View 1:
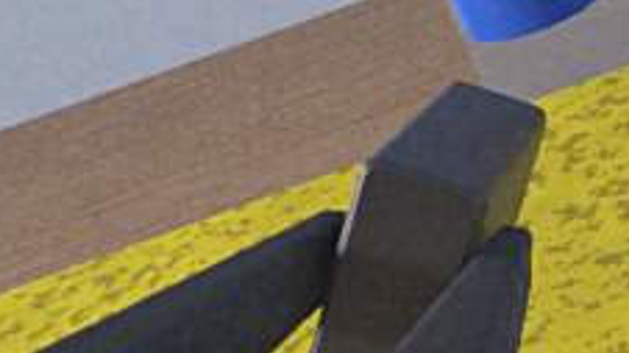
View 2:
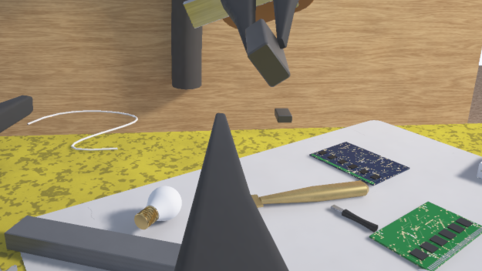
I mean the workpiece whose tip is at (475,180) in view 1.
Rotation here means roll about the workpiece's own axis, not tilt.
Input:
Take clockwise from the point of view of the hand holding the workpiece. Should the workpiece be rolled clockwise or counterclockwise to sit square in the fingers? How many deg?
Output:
14° counterclockwise

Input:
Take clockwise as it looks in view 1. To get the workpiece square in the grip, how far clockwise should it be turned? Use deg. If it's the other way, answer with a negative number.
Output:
-14

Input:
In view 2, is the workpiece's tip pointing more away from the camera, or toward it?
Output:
toward

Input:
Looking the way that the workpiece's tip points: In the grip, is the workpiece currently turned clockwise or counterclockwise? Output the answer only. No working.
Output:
clockwise
